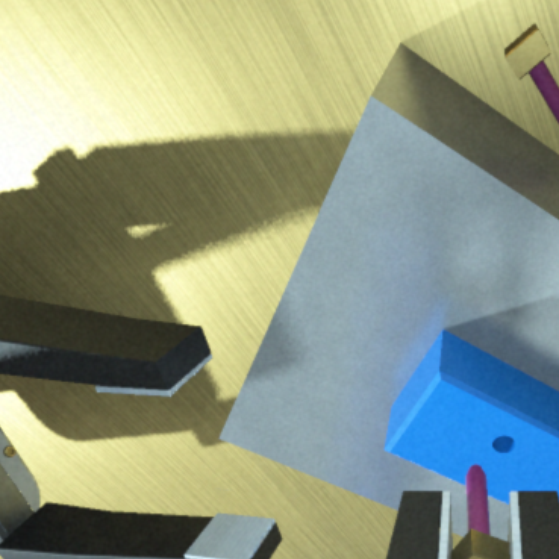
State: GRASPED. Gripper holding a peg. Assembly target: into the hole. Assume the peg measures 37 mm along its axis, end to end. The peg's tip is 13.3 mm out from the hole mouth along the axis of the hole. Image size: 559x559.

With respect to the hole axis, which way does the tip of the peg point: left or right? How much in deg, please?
left, 2°

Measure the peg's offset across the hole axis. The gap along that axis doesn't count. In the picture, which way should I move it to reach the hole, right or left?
right

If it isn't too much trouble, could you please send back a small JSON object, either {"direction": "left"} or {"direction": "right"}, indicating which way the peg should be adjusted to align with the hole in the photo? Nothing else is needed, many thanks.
{"direction": "right"}

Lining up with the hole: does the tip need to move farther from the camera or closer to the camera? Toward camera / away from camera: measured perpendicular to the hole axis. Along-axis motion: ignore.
farther

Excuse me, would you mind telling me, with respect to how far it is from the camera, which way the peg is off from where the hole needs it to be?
Too near the camera

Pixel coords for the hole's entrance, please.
(503, 444)

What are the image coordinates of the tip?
(475, 469)

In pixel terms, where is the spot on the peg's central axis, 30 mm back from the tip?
(480, 551)

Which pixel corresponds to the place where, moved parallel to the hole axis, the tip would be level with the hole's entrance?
(475, 438)
